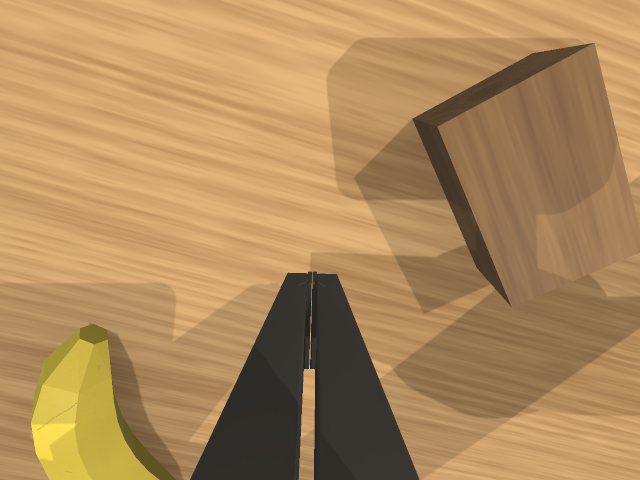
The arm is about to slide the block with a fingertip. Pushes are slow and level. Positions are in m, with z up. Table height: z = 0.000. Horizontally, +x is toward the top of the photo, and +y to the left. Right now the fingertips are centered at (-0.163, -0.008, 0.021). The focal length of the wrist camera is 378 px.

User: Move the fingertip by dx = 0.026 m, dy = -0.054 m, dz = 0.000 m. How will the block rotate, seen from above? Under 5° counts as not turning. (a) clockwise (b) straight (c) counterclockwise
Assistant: b

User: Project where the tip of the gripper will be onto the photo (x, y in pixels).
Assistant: (498, 202)

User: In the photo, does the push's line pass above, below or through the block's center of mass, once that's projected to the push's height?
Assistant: Through it
